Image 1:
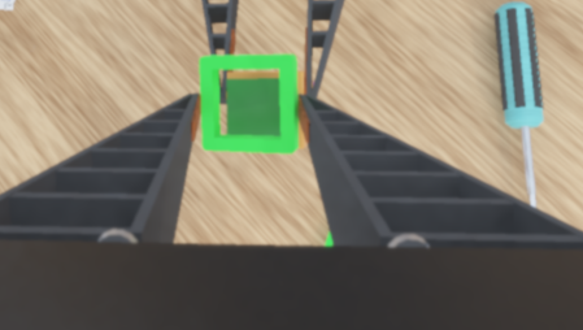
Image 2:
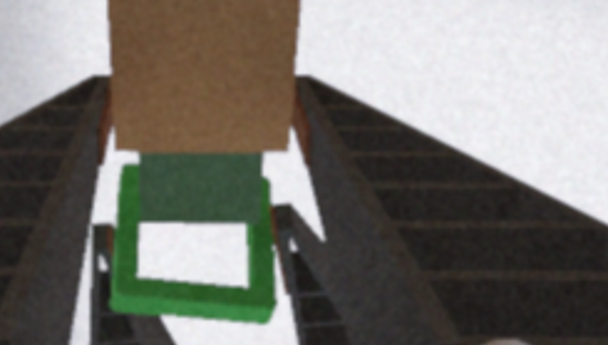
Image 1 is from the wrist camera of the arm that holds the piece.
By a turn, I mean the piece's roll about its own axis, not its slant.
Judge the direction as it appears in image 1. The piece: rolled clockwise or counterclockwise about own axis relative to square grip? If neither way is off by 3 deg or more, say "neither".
neither
